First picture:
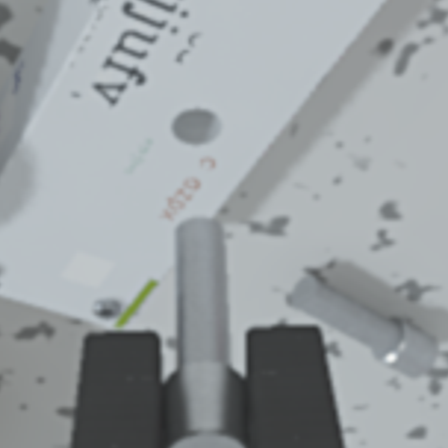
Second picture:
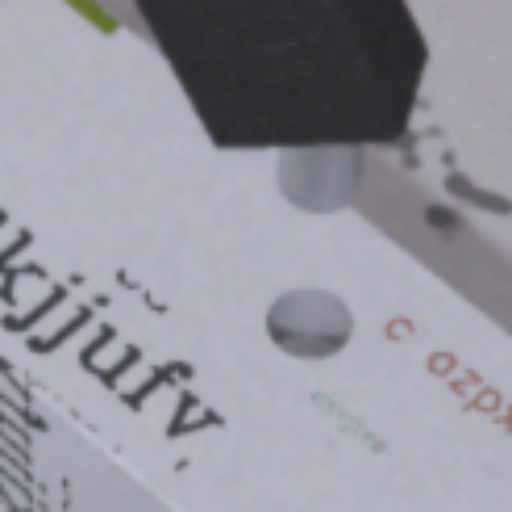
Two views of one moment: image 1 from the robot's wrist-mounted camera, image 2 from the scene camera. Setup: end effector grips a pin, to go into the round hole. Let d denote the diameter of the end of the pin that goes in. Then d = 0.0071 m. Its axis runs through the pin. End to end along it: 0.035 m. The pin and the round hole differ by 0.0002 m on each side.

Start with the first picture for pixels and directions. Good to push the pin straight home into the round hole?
Yes. It's lined up and straight, so slide it straight in.
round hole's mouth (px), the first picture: (196, 127)
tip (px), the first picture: (199, 234)
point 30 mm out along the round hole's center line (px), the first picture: (202, 289)
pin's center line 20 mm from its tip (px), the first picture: (203, 354)
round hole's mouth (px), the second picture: (309, 323)
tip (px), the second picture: (319, 178)
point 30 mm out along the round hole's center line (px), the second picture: (327, 104)
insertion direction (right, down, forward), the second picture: [-0.03, 0.46, 0.89]
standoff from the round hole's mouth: 20.5 mm
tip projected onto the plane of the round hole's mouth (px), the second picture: (308, 324)
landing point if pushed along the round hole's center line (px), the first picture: (195, 126)
